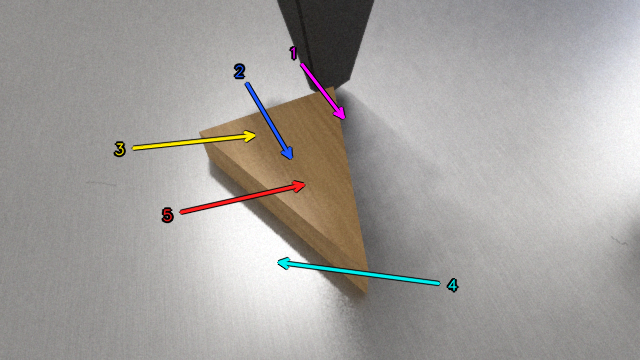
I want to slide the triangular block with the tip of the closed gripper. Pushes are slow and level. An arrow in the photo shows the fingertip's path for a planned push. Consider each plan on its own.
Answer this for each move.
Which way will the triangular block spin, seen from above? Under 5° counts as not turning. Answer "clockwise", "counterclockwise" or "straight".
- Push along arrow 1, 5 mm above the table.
clockwise
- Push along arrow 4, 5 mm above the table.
clockwise
